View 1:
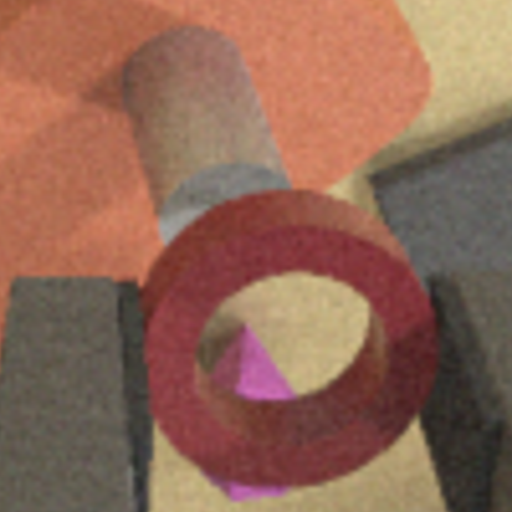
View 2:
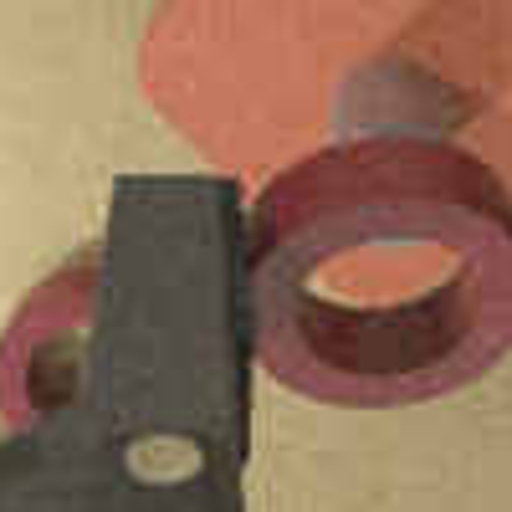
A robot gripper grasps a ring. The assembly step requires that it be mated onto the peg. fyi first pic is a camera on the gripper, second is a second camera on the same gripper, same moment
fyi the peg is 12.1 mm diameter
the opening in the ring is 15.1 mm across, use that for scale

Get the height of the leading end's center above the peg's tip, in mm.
13.2

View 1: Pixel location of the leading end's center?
(278, 318)

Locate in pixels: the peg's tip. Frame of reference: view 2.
(393, 187)

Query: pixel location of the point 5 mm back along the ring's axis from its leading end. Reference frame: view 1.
(286, 344)

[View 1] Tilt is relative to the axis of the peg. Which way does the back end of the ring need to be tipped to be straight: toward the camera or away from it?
The back end needs to be tipped away from the camera.

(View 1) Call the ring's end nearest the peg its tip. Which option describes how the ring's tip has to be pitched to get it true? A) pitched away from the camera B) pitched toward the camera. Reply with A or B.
B

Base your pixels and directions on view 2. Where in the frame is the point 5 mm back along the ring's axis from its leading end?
(385, 283)

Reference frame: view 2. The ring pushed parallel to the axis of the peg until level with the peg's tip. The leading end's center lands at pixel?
(378, 186)

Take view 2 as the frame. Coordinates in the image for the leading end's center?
(378, 242)

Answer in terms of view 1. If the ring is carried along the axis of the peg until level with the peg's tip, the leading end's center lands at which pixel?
(243, 215)

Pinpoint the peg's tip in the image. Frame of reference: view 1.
(228, 216)

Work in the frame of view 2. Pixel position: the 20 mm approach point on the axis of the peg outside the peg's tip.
(396, 276)

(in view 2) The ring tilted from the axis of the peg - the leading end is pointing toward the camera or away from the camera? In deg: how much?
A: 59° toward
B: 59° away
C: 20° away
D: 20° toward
D

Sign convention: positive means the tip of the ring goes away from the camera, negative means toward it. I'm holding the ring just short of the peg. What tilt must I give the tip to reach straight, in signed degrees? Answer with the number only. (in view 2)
20
